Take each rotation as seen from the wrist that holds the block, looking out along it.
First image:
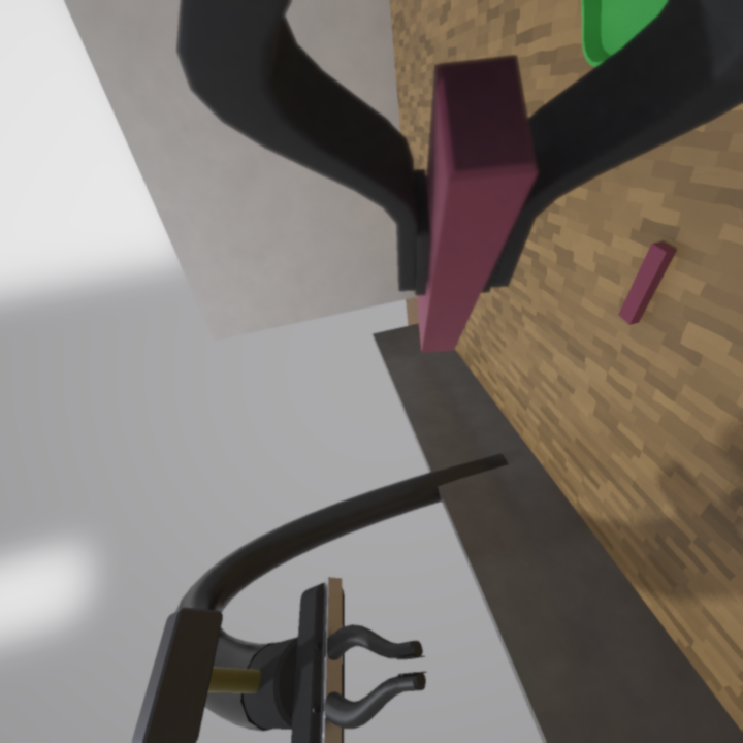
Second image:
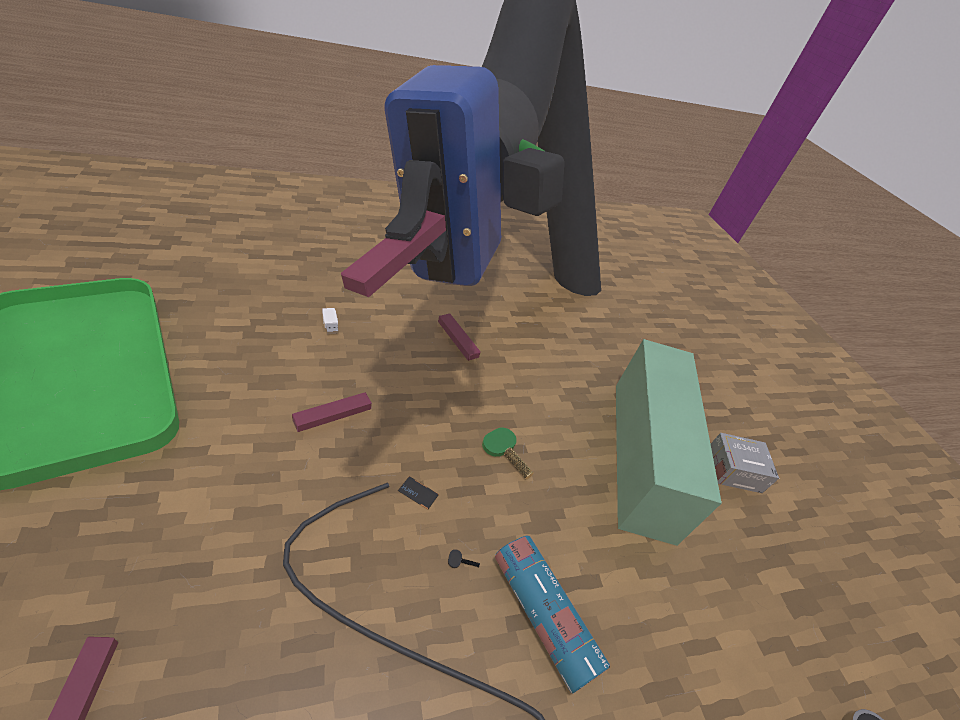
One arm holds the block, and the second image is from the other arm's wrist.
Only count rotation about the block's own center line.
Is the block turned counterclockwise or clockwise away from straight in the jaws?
Counterclockwise
